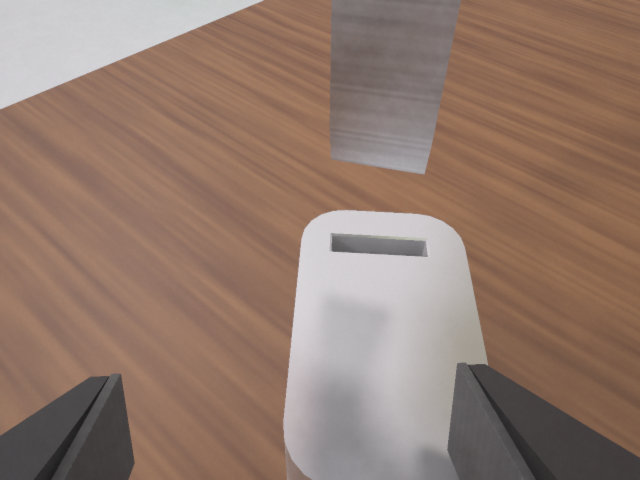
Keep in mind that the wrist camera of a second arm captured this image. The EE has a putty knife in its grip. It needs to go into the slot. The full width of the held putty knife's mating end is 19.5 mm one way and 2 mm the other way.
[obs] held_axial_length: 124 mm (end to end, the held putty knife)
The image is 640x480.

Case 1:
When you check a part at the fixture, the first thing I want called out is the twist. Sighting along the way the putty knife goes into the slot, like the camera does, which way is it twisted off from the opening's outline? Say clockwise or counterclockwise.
clockwise
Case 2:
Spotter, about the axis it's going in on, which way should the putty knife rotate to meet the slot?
Counterclockwise
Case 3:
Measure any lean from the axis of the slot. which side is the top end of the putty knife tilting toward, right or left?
left
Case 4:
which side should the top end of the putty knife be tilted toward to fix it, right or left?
right
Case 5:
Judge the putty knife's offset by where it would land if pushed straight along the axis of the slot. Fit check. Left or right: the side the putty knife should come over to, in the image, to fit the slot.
Right
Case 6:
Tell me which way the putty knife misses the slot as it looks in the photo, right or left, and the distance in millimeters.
Left, 3.2 millimeters
